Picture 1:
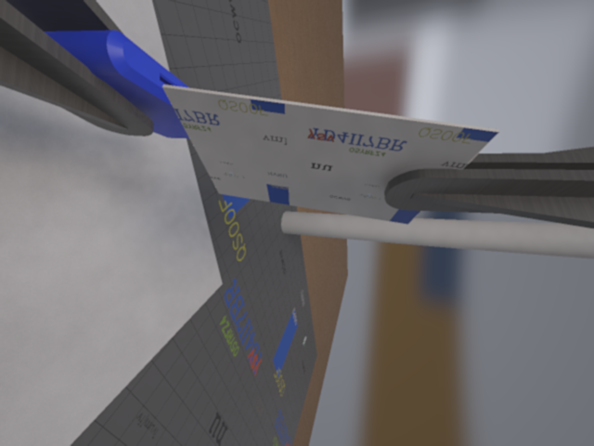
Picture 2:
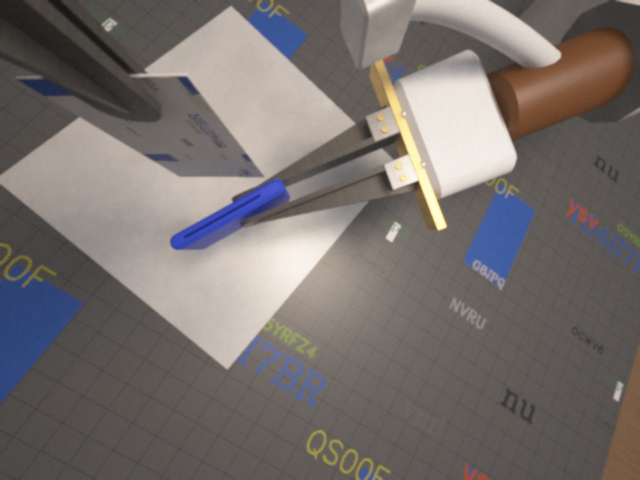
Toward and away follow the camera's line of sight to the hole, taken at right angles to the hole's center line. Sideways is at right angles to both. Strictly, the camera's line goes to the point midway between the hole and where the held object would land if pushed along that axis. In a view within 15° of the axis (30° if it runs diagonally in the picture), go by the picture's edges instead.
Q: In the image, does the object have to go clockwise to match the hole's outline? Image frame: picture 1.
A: No.
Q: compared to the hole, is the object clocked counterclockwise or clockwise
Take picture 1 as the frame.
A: clockwise
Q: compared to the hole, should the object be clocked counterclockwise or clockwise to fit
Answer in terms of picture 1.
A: counterclockwise
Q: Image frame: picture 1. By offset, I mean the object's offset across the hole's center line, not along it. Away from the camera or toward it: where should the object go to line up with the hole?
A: Away from it
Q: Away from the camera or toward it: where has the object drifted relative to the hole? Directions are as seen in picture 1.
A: Toward it
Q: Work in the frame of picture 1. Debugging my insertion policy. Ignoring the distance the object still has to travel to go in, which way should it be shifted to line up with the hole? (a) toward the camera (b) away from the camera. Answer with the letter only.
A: b
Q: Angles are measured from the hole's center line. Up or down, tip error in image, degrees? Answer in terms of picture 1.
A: Up 6°
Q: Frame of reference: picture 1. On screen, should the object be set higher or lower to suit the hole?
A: higher
